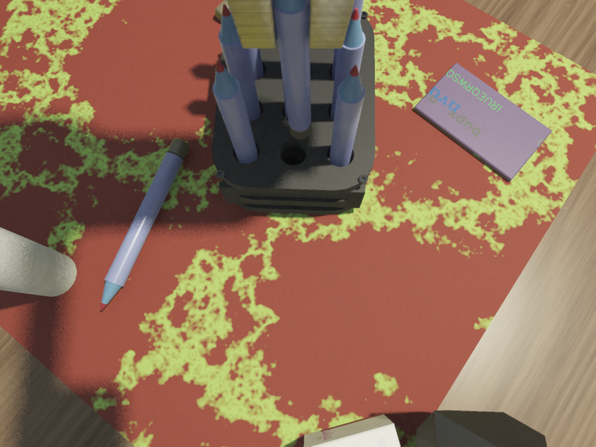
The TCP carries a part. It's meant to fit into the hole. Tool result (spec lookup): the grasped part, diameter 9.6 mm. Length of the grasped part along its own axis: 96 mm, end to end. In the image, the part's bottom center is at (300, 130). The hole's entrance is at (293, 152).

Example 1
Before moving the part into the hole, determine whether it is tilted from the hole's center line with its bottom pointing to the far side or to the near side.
Far side
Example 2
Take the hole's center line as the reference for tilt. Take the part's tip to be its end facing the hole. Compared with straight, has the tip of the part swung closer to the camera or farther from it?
farther
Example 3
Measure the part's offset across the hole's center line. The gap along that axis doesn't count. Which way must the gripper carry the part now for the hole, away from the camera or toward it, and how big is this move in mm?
Toward the camera, 7 mm.
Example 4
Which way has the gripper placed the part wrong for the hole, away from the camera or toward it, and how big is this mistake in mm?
Away from the camera, 7 mm.
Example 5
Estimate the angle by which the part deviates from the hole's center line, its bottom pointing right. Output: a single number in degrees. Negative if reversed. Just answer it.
1
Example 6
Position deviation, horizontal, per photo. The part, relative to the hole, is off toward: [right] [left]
Right
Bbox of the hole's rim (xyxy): [279, 140, 306, 165]
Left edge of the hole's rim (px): (279, 153)
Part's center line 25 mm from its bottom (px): (298, 103)
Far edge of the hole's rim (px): (292, 140)
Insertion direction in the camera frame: [0.01, 0.27, 0.96]
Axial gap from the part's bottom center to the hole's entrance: 7 mm
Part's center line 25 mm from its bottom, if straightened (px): (299, 99)
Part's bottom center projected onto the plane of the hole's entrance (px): (300, 137)
